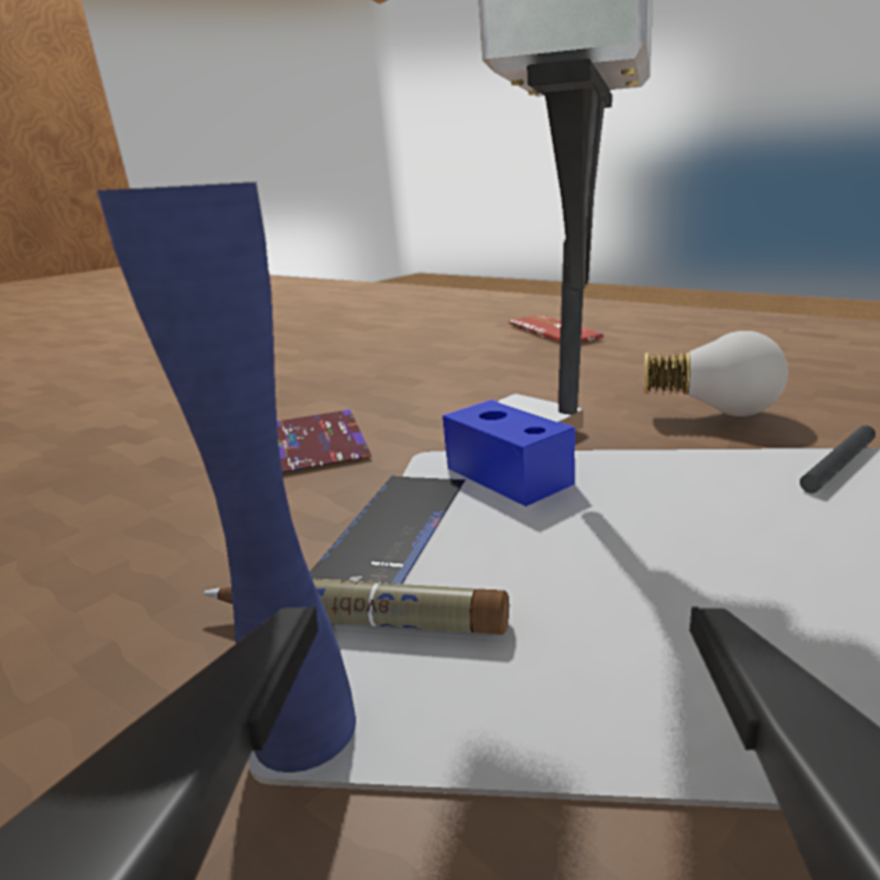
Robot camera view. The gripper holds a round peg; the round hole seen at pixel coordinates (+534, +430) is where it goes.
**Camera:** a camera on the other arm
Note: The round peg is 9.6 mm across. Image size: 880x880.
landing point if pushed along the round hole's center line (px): (567, 428)
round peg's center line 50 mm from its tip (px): (572, 304)
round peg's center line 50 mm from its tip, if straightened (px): (566, 302)
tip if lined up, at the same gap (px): (534, 413)
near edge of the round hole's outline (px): (534, 434)
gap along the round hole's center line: 8.7 mm

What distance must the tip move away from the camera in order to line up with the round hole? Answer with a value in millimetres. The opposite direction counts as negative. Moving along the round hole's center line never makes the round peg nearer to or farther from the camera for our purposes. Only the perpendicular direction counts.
-1.6

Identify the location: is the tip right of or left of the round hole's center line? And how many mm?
right, 15.5 mm

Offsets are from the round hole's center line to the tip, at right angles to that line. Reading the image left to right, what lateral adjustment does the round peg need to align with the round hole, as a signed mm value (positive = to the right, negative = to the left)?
-15.5 mm
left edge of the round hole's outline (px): (523, 430)
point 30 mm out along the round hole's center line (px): (532, 368)
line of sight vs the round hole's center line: 69°
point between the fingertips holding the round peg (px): (580, 286)
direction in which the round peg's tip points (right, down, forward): [0.01, 0.88, 0.47]
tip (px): (567, 410)

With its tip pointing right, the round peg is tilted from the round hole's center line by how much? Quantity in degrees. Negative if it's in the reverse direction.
-3

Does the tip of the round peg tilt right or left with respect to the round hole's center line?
left
